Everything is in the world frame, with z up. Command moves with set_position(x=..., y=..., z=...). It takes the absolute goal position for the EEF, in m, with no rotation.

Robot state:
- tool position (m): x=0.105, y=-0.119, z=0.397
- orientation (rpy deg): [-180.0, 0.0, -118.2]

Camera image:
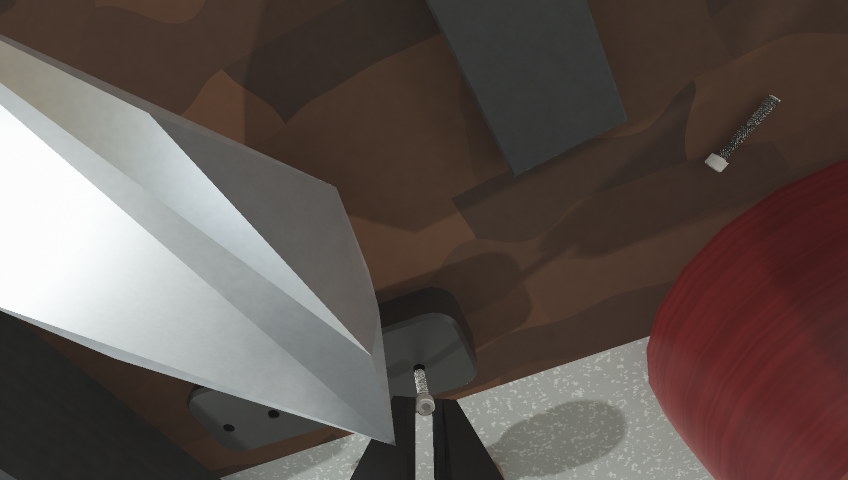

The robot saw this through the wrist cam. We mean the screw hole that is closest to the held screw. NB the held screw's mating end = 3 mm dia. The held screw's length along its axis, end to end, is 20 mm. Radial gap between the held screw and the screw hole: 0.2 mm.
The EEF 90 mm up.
set_position(x=0.105, y=-0.119, z=0.487)
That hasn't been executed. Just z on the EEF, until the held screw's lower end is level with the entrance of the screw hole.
set_position(x=0.105, y=-0.119, z=0.395)
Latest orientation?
[-180.0, 0.0, -118.2]
